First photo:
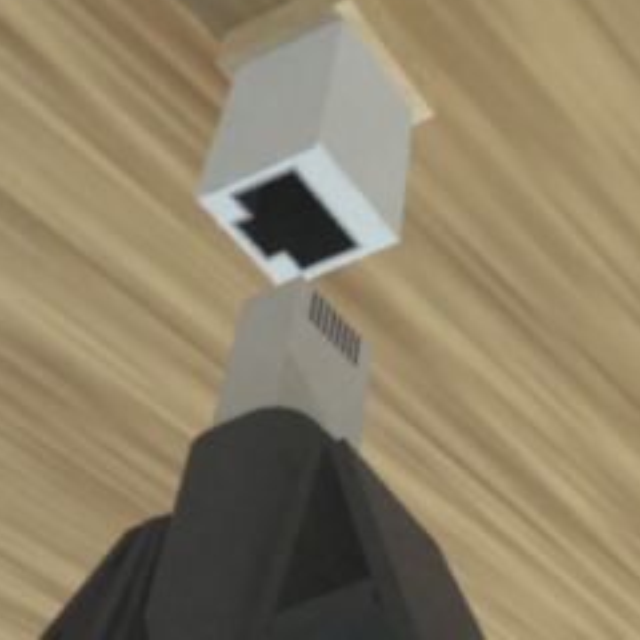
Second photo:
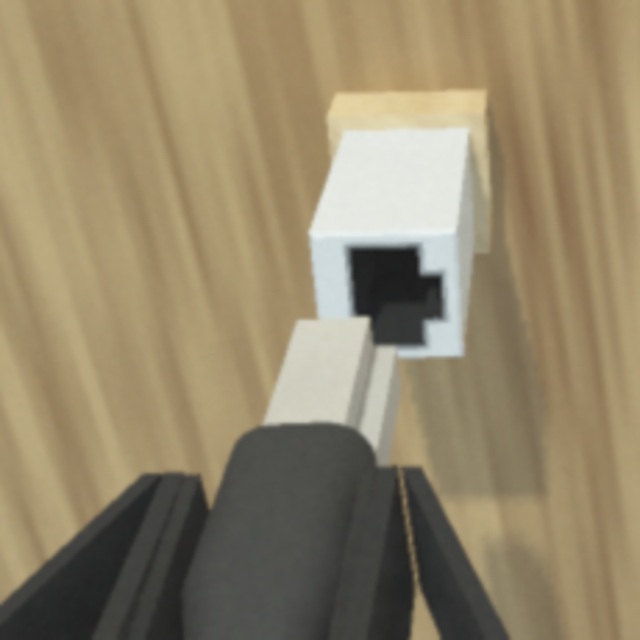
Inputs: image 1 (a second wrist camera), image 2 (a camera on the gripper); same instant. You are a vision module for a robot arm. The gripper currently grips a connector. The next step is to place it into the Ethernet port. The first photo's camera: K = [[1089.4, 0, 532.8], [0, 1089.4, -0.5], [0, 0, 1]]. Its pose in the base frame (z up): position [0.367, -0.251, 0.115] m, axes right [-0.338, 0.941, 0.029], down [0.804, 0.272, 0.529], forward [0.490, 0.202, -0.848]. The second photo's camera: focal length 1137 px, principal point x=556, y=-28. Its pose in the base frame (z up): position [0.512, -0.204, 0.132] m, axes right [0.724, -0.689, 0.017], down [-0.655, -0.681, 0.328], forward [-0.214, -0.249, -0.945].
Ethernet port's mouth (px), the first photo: x=297, y=221
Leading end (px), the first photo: x=309, y=322
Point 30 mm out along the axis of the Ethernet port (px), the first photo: x=241, y=478
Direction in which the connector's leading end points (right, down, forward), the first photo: [-0.03, -0.53, 0.85]
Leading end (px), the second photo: x=340, y=369
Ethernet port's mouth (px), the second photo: x=387, y=297
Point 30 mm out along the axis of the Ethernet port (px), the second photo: x=341, y=520
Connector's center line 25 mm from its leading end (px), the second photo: x=283, y=594
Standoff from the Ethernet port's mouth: 13.5 mm
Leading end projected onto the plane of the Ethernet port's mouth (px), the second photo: x=361, y=284
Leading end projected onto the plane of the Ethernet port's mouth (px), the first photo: x=327, y=222
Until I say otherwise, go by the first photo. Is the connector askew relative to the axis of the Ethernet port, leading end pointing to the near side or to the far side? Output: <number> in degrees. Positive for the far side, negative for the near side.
0
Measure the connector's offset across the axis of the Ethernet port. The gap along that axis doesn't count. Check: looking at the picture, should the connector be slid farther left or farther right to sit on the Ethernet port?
Farther left
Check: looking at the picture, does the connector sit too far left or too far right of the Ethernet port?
Too far right
